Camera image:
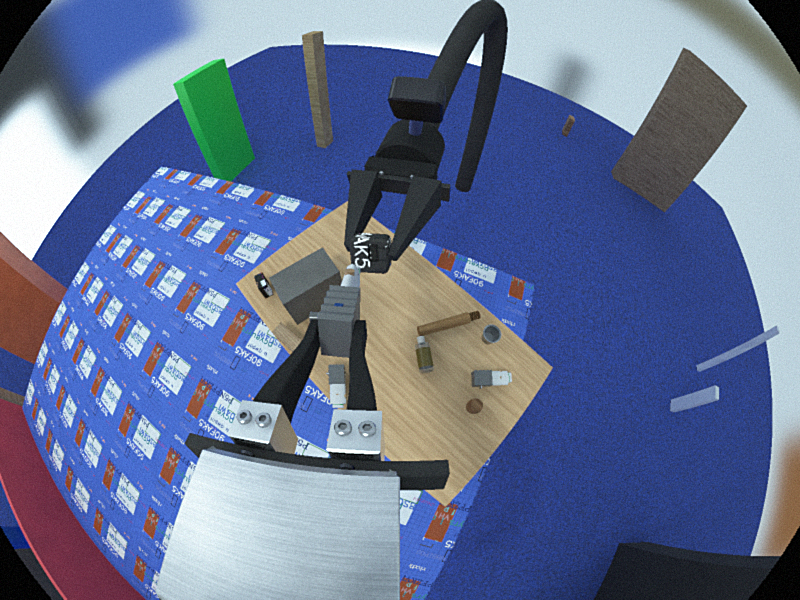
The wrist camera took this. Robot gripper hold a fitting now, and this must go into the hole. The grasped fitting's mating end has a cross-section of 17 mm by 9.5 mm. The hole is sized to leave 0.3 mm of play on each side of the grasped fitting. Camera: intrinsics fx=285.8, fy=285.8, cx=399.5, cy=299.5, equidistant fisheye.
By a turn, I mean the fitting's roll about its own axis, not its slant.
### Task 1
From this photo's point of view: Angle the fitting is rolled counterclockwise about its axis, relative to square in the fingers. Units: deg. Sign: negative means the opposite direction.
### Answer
-6
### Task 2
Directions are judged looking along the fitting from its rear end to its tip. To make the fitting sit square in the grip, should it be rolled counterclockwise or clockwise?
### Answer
counterclockwise
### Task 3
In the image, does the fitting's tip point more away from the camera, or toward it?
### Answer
away
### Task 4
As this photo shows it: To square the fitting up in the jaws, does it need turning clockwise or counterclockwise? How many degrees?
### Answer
6 degrees counterclockwise
